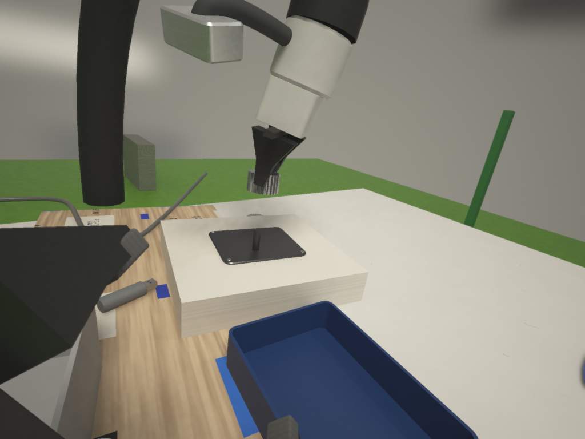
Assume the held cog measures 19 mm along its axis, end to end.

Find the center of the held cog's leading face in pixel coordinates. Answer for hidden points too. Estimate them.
(262, 191)
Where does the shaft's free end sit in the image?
(257, 229)
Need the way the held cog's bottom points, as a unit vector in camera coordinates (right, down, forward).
[-0.14, 0.94, 0.30]
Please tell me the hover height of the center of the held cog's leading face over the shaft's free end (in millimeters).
42 mm
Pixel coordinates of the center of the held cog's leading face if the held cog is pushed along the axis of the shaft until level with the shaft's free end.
(258, 228)
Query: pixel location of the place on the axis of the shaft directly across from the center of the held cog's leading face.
(261, 191)
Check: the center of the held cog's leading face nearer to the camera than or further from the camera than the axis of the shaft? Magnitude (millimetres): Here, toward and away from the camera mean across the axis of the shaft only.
Hard to tell from this view: probably between 8 mm nearer and 4 mm further. A closer look or another angle would help.
